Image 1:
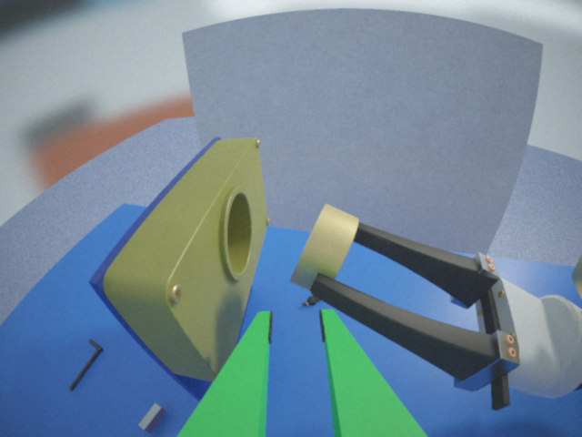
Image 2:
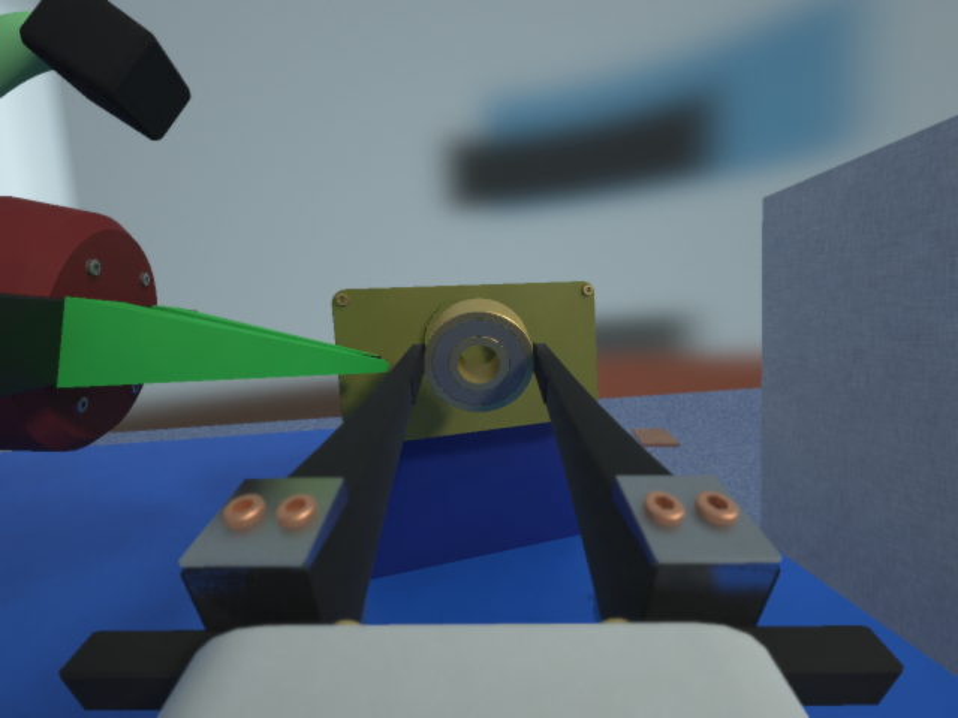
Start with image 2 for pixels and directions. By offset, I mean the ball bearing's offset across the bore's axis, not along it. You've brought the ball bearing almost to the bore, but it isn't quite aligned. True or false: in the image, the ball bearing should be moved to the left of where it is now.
False
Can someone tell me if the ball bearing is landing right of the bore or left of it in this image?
It's landing left of it.
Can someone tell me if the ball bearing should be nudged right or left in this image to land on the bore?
It should be nudged right.
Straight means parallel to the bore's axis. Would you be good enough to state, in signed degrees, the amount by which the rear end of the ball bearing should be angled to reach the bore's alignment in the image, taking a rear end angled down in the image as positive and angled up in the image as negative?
-19°
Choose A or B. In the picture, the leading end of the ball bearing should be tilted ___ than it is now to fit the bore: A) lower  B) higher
A
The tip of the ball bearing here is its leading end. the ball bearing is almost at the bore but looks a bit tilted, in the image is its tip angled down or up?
its tip is angled up.
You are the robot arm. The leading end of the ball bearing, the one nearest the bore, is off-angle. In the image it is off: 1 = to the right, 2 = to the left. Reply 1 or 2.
1
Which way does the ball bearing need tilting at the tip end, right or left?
Left
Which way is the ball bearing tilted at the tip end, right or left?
Right
